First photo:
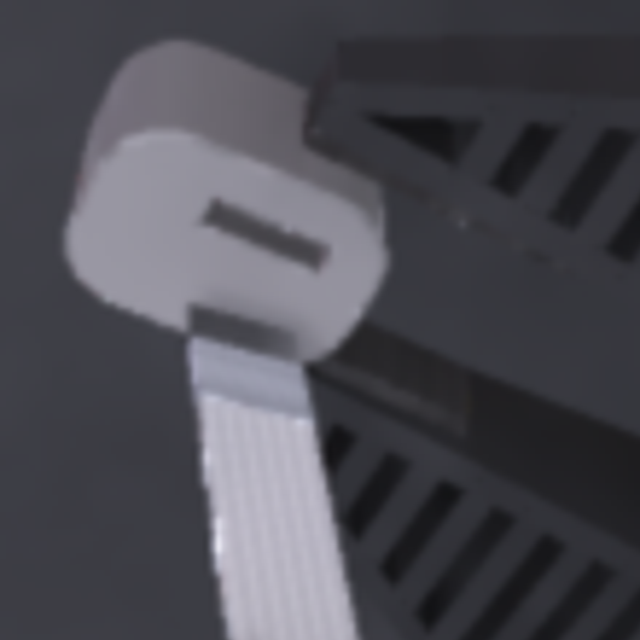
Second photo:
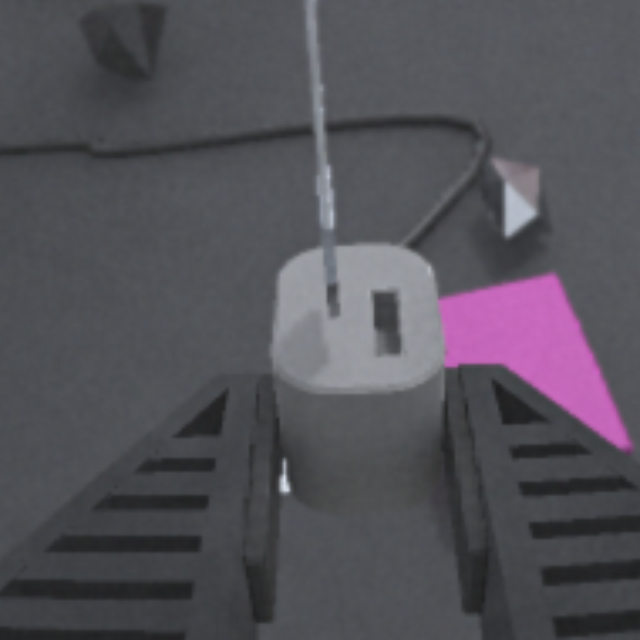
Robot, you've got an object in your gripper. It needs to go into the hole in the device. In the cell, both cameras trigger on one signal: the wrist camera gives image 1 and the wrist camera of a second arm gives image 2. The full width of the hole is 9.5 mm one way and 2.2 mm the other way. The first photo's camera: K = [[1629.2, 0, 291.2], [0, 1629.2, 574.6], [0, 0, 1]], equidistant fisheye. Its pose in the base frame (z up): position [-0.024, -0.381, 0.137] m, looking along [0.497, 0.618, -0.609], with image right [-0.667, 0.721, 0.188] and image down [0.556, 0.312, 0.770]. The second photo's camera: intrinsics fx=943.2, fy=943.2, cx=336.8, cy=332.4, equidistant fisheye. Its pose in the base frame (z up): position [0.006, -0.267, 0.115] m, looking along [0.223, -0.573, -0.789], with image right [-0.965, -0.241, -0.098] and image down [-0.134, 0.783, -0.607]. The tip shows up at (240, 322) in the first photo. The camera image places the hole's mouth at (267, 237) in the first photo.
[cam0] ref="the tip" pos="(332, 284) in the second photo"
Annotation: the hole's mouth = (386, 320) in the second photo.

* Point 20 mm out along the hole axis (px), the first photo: (262, 401)
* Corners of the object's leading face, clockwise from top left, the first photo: (189, 302), (294, 331), (289, 342), (184, 313)
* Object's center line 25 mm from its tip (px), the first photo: (283, 575)
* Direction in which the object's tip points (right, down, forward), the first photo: [-0.13, -0.72, 0.68]
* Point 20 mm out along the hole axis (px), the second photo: (382, 122)
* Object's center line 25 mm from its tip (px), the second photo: (312, 35)
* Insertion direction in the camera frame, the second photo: [0.05, 0.78, 0.62]
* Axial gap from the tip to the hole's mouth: 4.5 mm
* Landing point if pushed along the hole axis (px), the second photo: (334, 324)
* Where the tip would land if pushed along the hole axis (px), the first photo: (241, 288)
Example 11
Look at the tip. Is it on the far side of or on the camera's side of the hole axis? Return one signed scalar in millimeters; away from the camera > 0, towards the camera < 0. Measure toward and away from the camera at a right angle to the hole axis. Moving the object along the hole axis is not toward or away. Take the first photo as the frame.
4.5
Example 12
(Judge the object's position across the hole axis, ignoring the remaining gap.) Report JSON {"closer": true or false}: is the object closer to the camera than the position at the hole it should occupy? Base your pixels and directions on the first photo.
{"closer": false}
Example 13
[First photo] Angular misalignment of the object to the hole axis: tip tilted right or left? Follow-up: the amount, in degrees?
Left, 7.7°
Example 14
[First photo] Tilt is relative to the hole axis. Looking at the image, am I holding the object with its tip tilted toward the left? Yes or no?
Yes
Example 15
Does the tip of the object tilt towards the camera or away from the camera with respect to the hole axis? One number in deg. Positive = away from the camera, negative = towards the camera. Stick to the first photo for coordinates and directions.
-4.0
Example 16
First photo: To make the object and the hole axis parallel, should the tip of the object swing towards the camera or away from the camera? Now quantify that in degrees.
Away, 4.0°
